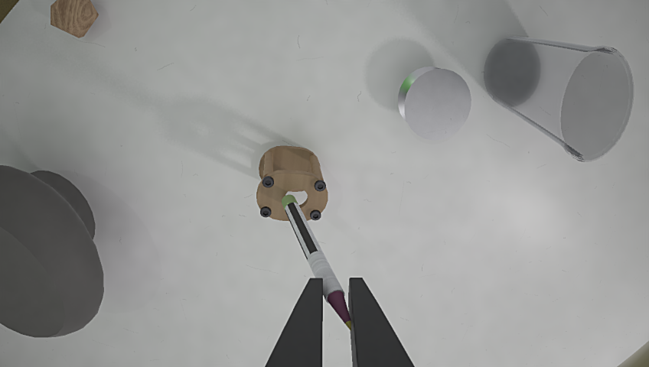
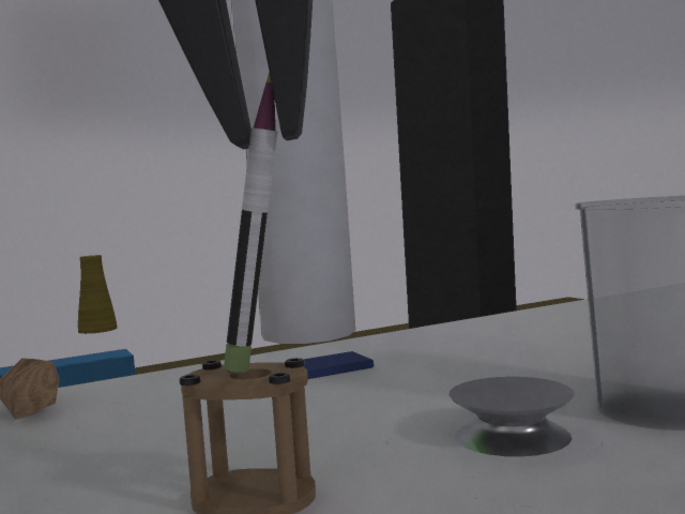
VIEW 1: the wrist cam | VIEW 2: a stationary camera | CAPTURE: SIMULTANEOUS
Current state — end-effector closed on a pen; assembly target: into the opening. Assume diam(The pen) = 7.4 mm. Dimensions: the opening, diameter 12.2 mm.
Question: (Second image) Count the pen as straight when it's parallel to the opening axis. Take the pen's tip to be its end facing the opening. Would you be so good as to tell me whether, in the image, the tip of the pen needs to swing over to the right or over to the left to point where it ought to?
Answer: It needs to swing 11° over to the right.

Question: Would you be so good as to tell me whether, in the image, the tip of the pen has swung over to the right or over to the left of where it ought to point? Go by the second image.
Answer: It has swung 11° over to the left.

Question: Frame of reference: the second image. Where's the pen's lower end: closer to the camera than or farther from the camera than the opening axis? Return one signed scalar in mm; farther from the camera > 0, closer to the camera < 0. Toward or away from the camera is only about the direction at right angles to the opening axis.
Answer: +0.9

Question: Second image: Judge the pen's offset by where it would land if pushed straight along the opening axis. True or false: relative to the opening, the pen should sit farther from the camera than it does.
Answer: False

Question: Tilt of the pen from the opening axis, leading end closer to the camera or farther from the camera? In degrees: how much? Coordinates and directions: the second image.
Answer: farther, 4 degrees

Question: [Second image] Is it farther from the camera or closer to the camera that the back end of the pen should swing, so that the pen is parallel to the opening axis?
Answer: farther

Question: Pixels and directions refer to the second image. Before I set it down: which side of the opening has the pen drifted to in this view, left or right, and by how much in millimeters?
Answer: Left, 4.3 millimeters

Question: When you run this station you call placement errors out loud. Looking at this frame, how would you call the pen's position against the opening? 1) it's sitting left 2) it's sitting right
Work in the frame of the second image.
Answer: 1
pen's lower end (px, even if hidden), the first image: (288, 199)
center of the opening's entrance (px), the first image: (296, 198)
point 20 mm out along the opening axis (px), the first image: (298, 219)
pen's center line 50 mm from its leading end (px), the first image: (317, 261)
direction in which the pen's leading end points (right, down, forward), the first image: [-0.32, -0.46, 0.83]
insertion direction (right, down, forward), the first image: [-0.13, -0.45, 0.88]
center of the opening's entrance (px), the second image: (250, 373)
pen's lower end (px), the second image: (235, 371)
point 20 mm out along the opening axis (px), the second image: (245, 306)
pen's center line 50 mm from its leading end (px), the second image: (255, 202)
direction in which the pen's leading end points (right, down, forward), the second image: [-0.13, 0.98, 0.14]
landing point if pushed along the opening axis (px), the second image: (236, 374)
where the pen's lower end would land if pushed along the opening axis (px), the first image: (287, 199)
